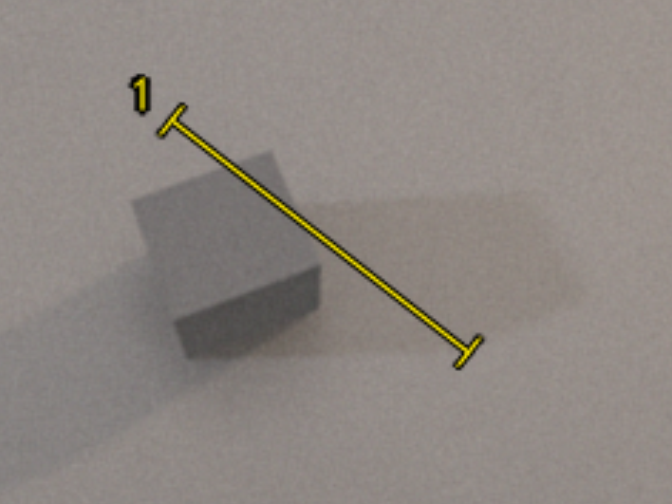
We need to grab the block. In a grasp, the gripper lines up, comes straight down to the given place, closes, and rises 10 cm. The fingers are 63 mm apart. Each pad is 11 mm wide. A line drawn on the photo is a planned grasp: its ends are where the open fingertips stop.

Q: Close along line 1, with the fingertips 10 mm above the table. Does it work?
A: No
